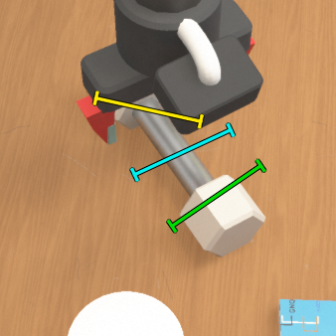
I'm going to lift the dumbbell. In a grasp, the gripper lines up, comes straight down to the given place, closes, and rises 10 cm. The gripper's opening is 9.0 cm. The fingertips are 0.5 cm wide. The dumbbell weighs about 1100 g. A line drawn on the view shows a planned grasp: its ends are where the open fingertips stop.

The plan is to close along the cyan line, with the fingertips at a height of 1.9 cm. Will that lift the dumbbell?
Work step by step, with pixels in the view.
Open fingertips: (134, 174) and (230, 129)
Way in: clear.
The fingers overlap it by 1.8 cm from their tips.
Width at the pads: 2.3 cm
Once gripped, the pads press on it head-on.
Weight: about 1100 g
Center of mass: (175, 151), 0.1 cm horizontally from the middle of where it's gripped
The pads can hold that.
Answer: Yes.
